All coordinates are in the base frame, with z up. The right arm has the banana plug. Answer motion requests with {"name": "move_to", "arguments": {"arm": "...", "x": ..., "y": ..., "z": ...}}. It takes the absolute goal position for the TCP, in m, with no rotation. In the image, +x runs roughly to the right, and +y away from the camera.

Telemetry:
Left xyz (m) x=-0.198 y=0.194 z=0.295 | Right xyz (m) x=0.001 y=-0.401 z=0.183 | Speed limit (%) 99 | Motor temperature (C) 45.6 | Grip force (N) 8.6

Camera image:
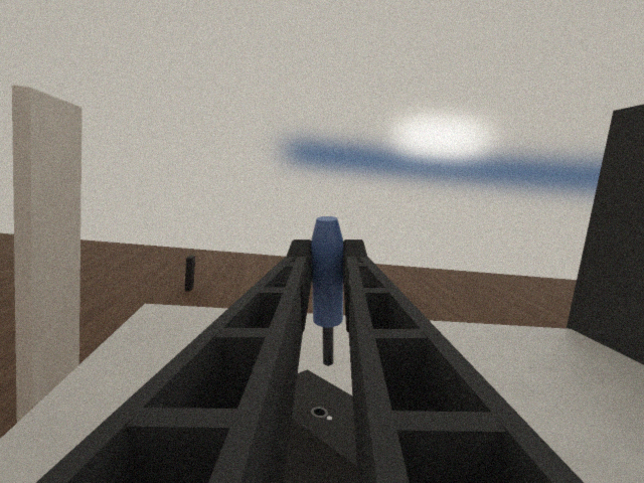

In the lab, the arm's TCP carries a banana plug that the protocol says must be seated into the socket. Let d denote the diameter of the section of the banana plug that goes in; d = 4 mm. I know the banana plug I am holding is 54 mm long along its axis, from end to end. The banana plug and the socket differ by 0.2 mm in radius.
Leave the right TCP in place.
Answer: {"name": "move_to", "arguments": {"arm": "right", "x": 0.001, "y": -0.401, "z": 0.183}}
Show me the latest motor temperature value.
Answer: 45.6 C
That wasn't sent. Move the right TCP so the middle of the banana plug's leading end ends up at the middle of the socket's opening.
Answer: {"name": "move_to", "arguments": {"arm": "right", "x": 0.000, "y": -0.399, "z": 0.162}}
